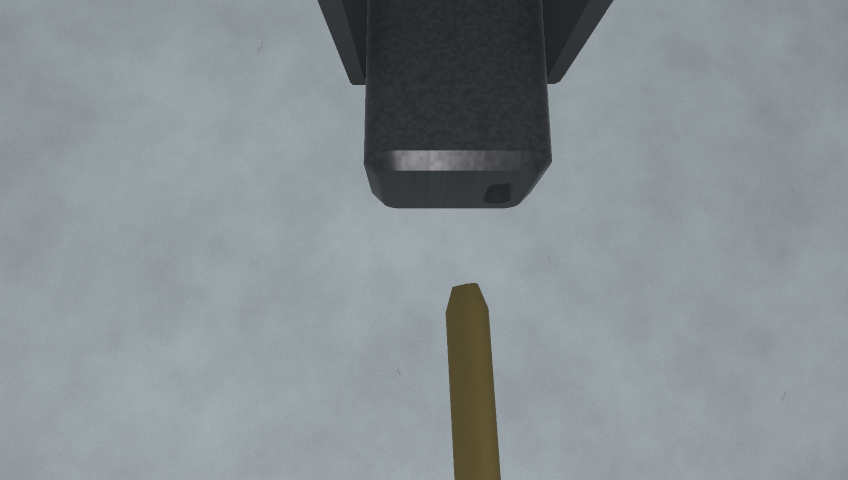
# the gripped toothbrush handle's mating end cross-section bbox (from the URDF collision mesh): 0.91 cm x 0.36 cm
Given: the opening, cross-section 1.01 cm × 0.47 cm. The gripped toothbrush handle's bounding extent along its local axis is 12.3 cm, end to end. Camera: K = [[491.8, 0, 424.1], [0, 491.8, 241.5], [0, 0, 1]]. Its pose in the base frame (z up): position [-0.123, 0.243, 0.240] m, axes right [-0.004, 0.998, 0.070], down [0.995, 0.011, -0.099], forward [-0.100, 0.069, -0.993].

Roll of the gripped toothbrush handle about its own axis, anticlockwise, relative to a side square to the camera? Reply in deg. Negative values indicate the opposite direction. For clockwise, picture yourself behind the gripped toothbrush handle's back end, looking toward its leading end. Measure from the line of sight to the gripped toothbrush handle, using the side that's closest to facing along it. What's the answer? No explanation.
-35.9

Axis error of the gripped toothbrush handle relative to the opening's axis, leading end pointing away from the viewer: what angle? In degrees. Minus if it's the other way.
-0.3

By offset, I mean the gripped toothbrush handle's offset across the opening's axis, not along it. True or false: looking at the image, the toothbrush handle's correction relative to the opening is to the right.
True

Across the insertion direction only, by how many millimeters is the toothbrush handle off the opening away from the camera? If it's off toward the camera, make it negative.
+4.0 mm

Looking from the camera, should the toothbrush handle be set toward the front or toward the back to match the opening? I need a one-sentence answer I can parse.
It should be set toward the front.

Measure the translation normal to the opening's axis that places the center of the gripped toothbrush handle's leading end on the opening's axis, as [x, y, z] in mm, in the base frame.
[-0.6, 5.0, 5.1]

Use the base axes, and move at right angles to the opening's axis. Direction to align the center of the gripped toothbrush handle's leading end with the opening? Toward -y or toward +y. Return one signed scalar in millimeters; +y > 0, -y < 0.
5.0

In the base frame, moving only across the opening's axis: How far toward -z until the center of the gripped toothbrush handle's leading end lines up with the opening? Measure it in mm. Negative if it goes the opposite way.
-5.1

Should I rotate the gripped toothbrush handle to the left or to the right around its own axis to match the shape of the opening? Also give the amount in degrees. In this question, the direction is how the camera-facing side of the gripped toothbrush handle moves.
30.0° left
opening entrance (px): (499, 194)
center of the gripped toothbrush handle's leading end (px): (464, 285)
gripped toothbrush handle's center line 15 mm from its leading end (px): (470, 382)
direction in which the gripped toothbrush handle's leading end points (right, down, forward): [-0.04, -0.98, 0.22]
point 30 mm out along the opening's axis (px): (507, 393)
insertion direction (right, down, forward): [0.00, -0.98, 0.22]
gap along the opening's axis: 13.8 mm
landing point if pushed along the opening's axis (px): (463, 203)
